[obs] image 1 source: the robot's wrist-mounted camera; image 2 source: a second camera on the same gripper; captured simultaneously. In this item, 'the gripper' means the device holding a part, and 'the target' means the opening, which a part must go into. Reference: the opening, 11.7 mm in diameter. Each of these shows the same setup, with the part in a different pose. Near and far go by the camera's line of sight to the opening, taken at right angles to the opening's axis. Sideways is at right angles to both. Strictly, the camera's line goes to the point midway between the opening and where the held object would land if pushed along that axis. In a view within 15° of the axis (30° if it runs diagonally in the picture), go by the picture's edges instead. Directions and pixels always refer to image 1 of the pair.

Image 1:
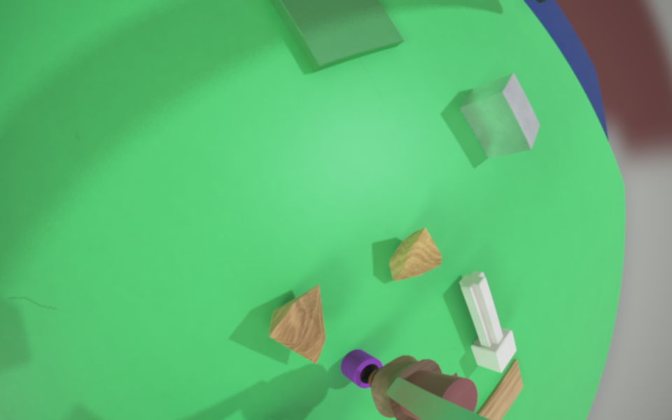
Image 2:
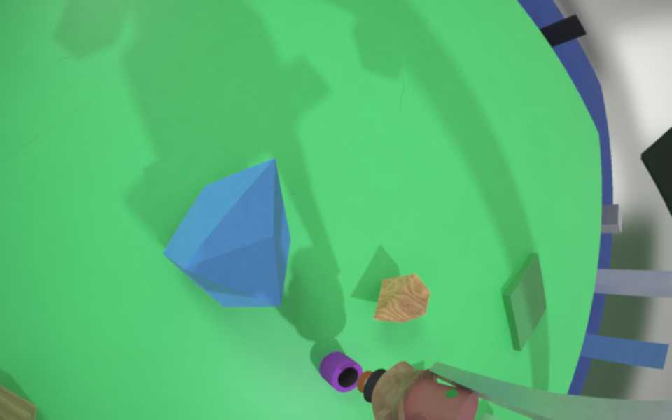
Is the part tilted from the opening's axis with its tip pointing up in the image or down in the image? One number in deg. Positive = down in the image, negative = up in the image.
8
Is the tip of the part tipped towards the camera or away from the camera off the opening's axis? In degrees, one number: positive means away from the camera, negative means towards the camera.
10
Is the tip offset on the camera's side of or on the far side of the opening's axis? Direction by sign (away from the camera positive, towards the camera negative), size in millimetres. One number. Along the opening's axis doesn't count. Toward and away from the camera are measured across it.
-3.5
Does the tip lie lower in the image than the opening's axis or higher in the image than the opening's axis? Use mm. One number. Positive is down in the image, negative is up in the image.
-0.1
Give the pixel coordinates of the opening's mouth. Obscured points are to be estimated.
x=369, y=373
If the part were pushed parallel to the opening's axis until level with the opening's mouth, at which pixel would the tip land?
x=365, y=371

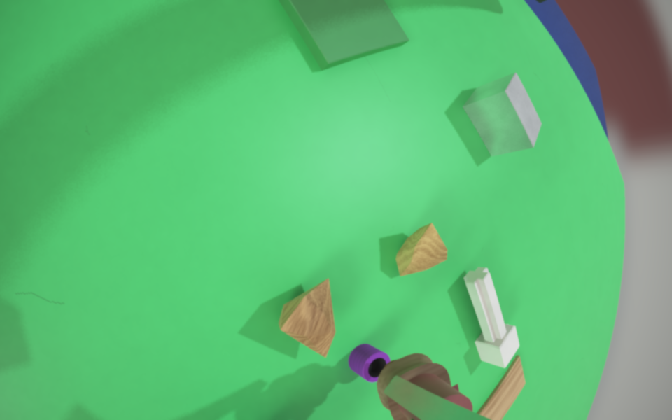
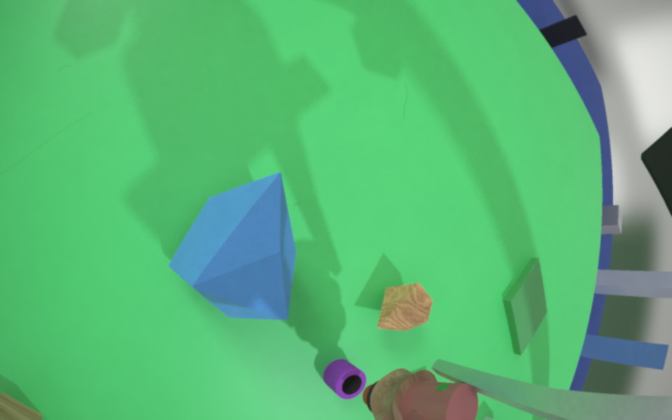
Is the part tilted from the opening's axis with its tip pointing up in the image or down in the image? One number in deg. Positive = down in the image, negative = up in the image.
-7
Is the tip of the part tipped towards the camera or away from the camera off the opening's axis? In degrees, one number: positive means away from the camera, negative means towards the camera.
16
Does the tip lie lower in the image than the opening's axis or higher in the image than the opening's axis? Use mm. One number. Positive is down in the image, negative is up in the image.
-3.2
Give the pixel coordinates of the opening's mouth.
x=377, y=367
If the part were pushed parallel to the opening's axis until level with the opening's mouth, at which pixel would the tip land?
x=378, y=361

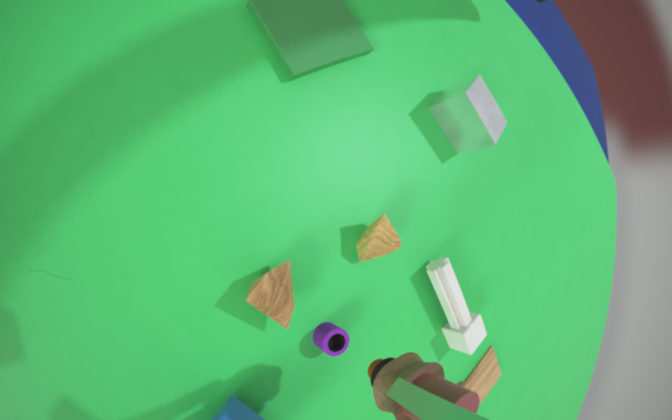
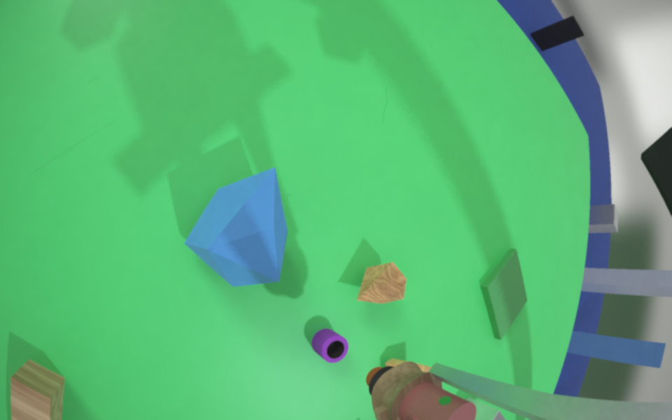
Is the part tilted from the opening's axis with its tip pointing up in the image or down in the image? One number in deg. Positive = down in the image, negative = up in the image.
0
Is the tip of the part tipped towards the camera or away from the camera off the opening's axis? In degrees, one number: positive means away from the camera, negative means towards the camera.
0
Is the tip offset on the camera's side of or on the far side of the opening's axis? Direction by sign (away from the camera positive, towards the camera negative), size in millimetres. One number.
0.0
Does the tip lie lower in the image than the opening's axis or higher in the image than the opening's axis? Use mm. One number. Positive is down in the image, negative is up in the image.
0.0
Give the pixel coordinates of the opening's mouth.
x=336, y=342
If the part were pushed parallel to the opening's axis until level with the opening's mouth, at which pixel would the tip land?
x=336, y=342

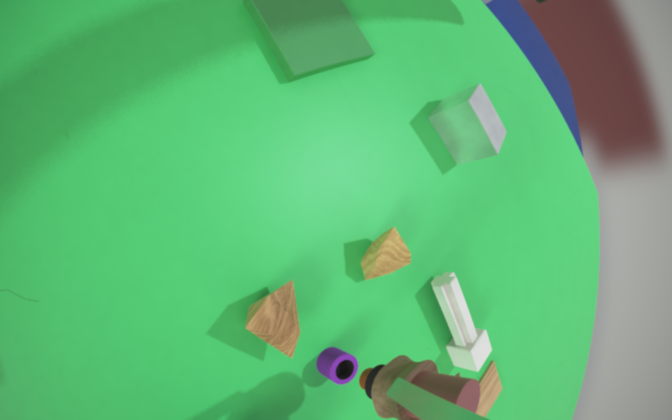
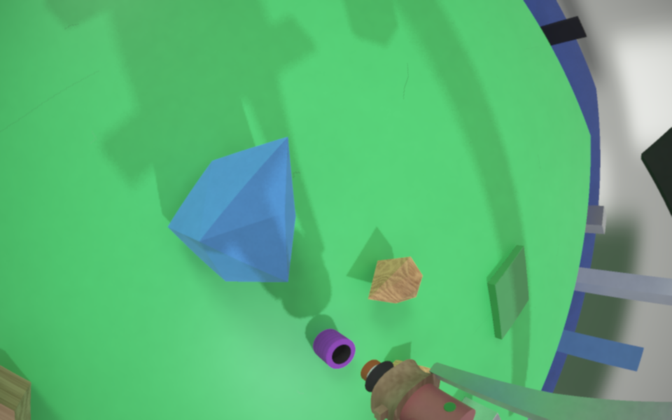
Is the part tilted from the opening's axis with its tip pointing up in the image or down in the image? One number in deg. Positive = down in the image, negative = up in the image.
7
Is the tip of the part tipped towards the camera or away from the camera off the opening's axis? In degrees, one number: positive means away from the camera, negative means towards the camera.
-2
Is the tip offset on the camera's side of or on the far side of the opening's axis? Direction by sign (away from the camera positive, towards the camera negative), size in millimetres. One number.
-2.3
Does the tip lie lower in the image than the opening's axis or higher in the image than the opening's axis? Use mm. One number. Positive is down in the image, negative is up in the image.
-1.5
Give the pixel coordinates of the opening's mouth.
x=344, y=369
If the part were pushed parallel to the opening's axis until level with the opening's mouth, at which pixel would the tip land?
x=343, y=365

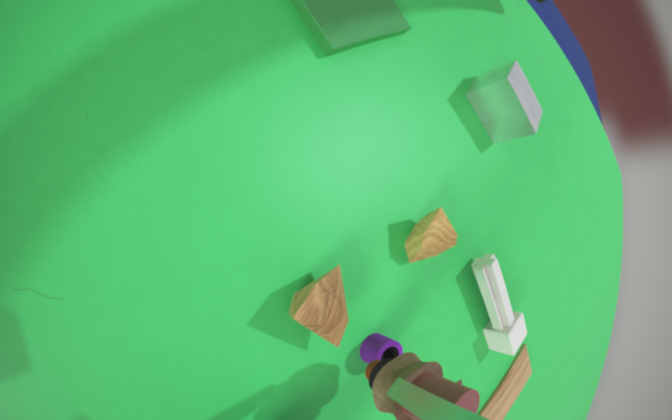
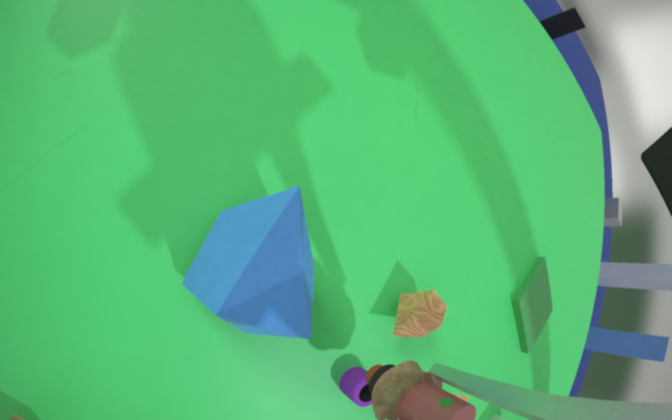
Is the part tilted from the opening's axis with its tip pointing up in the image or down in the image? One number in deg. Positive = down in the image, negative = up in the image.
2
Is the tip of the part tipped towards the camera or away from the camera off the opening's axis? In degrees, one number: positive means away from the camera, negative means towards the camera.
-1
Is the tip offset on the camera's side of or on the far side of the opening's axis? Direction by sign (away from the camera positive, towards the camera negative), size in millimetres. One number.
-9.9
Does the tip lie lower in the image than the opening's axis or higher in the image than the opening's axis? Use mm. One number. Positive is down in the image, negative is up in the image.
9.5
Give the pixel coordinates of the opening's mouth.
x=390, y=356
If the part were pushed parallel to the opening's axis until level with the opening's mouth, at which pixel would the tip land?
x=367, y=366

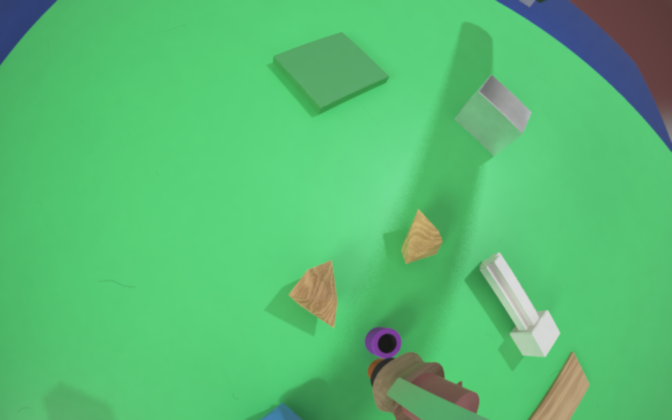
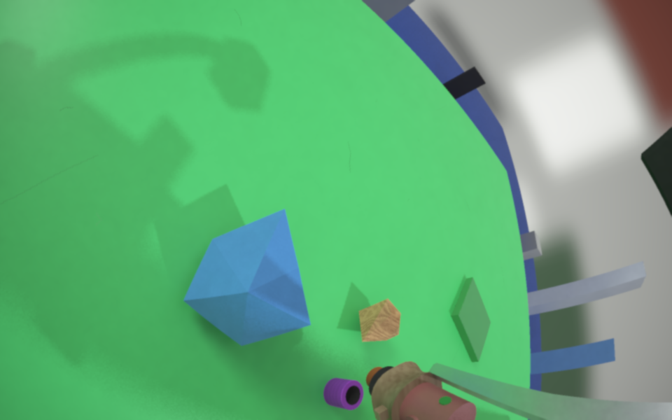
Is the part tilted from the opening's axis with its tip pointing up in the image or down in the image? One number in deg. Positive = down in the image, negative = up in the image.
-5
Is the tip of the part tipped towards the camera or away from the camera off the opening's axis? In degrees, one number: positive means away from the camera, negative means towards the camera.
-21
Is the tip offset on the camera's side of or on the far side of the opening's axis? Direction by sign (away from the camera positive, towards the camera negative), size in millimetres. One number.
-9.4
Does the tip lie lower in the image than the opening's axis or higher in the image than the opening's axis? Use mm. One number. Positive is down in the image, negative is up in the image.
14.4
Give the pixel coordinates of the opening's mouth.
x=387, y=343
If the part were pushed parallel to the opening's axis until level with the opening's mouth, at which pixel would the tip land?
x=362, y=360
